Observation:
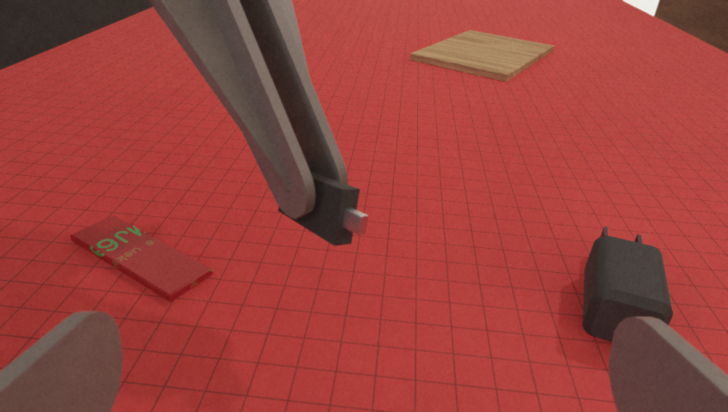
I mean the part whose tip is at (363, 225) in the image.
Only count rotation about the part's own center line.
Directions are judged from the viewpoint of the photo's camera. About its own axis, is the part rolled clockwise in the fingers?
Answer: yes

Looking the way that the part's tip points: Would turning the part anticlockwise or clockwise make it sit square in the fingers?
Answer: clockwise

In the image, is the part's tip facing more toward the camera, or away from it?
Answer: toward

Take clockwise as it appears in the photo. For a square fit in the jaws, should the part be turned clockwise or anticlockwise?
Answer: anticlockwise
